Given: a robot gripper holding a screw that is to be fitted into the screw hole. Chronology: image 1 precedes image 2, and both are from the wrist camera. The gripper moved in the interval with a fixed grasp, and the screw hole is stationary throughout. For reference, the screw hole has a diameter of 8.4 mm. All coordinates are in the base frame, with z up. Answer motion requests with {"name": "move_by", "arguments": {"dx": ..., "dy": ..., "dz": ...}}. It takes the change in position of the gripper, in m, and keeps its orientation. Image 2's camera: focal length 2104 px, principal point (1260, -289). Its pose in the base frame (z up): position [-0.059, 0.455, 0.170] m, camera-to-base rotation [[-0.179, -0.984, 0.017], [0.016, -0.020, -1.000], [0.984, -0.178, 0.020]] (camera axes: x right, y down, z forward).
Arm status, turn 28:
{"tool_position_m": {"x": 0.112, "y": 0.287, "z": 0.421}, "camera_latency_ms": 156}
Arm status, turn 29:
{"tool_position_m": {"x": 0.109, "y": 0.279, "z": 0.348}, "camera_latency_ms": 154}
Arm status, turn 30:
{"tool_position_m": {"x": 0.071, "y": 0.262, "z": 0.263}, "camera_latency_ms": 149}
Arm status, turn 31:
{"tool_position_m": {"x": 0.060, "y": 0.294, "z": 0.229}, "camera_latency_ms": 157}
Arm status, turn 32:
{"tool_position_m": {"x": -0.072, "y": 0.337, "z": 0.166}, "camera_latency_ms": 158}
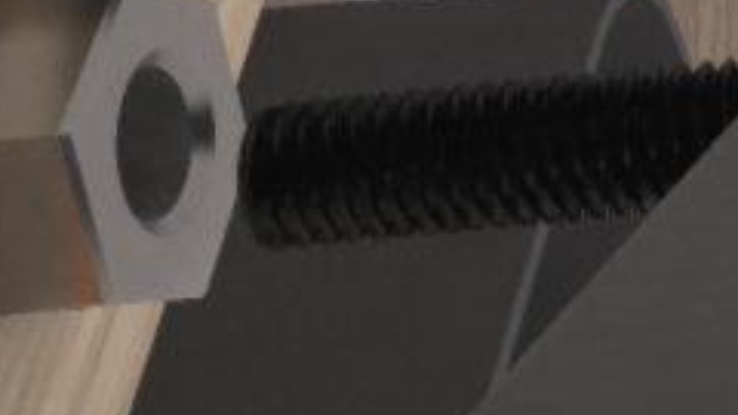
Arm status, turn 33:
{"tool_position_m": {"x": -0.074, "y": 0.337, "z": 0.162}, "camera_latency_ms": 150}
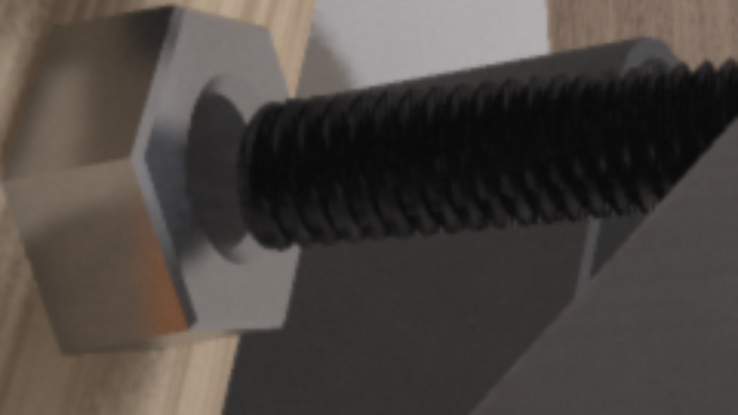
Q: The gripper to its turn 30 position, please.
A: {"name": "move_by", "arguments": {"dx": 0.145, "dy": -0.075, "dz": 0.101}}
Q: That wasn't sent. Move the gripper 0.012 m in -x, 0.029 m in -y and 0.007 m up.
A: {"name": "move_by", "arguments": {"dx": -0.012, "dy": -0.029, "dz": 0.007}}
